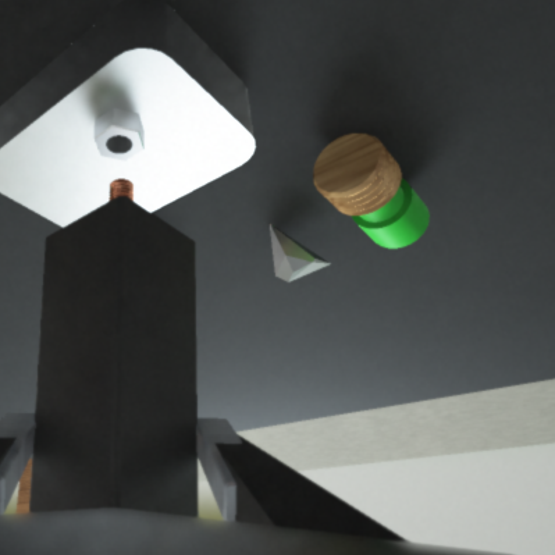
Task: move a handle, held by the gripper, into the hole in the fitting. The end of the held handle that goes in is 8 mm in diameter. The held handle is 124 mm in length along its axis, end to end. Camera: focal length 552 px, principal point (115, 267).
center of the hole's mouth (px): (119, 144)
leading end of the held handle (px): (121, 185)
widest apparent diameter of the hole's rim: 27 px
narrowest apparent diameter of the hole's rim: 19 px
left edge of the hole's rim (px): (105, 144)
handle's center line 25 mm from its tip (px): (120, 253)
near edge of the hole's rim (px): (119, 135)
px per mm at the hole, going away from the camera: 2.2

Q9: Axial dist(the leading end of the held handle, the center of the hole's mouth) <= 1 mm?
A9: no
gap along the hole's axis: 1.10 cm
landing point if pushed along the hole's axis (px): (122, 158)

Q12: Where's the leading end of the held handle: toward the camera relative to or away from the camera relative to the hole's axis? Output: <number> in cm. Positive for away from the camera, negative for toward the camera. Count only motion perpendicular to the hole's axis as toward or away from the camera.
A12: 0.62

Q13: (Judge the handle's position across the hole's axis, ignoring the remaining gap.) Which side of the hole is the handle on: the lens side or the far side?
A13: the far side

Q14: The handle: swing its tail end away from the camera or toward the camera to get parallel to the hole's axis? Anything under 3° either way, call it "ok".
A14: ok

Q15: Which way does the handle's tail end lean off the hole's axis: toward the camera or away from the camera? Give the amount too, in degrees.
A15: 0.0°
